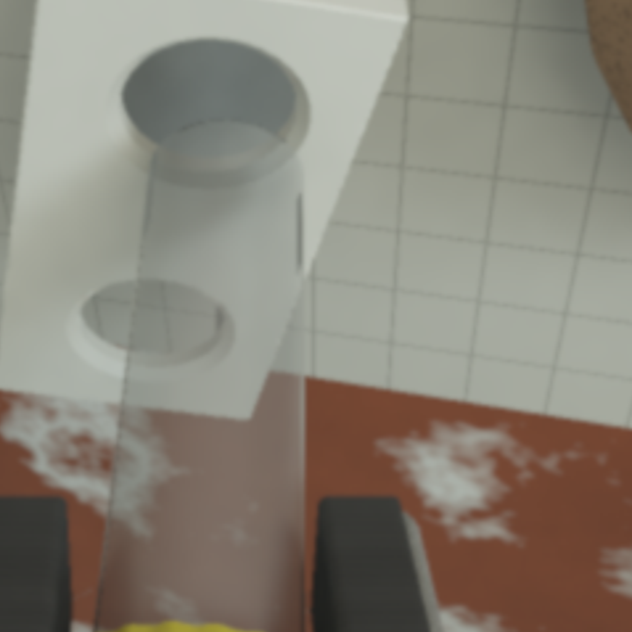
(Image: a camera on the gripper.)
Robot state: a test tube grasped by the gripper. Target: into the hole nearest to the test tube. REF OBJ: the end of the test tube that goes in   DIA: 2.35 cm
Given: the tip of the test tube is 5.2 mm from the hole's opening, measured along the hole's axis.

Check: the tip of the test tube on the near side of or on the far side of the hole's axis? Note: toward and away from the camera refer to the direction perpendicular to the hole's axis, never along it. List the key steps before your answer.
Tip at [226, 171], hole at [208, 117]
Gap along the axis ≈ 5.2 mm
Pushed straight in, it lands at [226, 147]
Its miss has a component of 30.2 px to the far side
Scale that way ≈ 4.75 px/mm
Offset = 30.2 / 4.75 = 6.4 mm
Final answer: Far side
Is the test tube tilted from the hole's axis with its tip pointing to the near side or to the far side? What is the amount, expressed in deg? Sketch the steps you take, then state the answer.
Tip at [226, 171]
50 mm back along its center line: [209, 459]
If it were straight, that would be at [225, 459]
The difference has a component of 0.7 px to the far side
At about 4.31 px/mm, that's 0.7 / 4.31 = 0.2 mm
Its rear end leans asin(0.2 / 50) = 0° that way
Final answer: 0°
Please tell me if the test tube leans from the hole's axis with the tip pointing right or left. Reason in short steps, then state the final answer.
Tip at [226, 171]
50 mm back along its center line: [209, 459]
If it were straight, that would be at [225, 459]
The difference has a component of 16.2 px left
At about 8.1 px/mm, that's 16.2 / 8.1 = 2.0 mm
Its rear end leans asin(2.0 / 50) = 2° that way, so its tip points right
Final answer: Right
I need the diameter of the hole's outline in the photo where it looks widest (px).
179 px
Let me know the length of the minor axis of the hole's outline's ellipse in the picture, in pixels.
131 px
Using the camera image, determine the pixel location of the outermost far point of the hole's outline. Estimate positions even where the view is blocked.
[207, 179]
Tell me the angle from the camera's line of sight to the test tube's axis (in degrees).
46°
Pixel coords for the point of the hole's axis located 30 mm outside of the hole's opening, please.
[205, 269]
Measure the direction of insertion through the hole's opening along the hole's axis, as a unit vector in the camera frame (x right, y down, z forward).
[0.03, -0.72, 0.69]
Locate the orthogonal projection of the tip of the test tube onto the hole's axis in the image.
[207, 141]
